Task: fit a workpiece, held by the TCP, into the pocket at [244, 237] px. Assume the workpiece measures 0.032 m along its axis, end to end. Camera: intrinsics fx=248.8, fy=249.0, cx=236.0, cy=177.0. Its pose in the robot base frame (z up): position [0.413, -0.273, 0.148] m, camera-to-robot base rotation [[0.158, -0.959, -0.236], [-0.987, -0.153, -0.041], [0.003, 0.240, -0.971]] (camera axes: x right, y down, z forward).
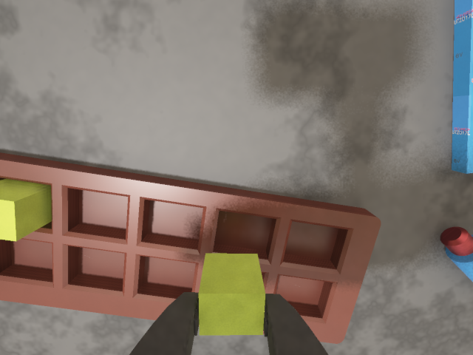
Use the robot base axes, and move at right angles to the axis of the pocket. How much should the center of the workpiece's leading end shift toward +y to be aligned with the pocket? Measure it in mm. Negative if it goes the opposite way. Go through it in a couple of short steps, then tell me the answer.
Move to the right ≈ 7.8 mm, along [0.17, -0.98, 0.00]
Move away from the viewer ≈ -13.9 mm, along [-0.98, -0.17, 0.00]
y: 7.8 × -0.98 + -13.9 × -0.17 = -5.3 mm
Final answer: -5.3
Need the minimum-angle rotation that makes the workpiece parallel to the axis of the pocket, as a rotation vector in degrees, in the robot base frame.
[-1, 0, 0]
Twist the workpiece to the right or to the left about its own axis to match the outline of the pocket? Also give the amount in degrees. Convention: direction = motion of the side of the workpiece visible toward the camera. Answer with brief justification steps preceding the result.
Across its leading end, its midline runs from [205, 270] to [256, 270]
Matched to the pocket, that would run from [205, 267] to [256, 273]
So it's rolled about 8° to the left
Final answer: Right, 8°
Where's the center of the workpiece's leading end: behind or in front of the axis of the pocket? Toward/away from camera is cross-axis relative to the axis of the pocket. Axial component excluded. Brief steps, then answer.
Leading end at [231, 270], pocket at [244, 237]
Gap along the axis ≈ 12.2 mm
Pushed straight in, it lands at [231, 258]
Its miss has a component of 21.0 px away from the viewer
Scale that way ≈ 1.51 px/mm
Offset = 21.0 / 1.51 = 13.9 mm
Final answer: Behind
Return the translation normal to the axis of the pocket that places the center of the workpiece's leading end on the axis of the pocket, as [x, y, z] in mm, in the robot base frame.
[15.1, -5.2, 0.0]
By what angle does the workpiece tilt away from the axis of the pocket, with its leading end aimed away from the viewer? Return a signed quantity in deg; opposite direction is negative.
0
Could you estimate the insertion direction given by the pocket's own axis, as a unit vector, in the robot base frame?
[0.00, 0.00, -1.00]
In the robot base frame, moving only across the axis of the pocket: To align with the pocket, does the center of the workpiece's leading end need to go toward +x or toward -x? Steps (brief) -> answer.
Move to the right ≈ 7.8 mm, along [0.17, -0.98, 0.00]
Move away from the viewer ≈ -13.9 mm, along [-0.98, -0.17, 0.00]
x: 7.8 × 0.17 + -13.9 × -0.98 = 14.9 mm
Final answer: +x
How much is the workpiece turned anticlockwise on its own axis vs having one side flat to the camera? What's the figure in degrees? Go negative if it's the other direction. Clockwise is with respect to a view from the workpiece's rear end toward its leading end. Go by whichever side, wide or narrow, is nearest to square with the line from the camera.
-2
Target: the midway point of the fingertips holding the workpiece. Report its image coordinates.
[231, 299]
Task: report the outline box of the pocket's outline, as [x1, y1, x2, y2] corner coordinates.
[212, 211, 277, 261]
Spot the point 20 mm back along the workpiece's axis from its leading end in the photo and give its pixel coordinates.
[231, 296]
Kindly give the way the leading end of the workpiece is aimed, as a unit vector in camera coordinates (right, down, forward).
[-0.03, -0.24, 0.97]
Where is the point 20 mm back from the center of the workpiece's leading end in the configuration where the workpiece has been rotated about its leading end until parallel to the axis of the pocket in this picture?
[230, 296]
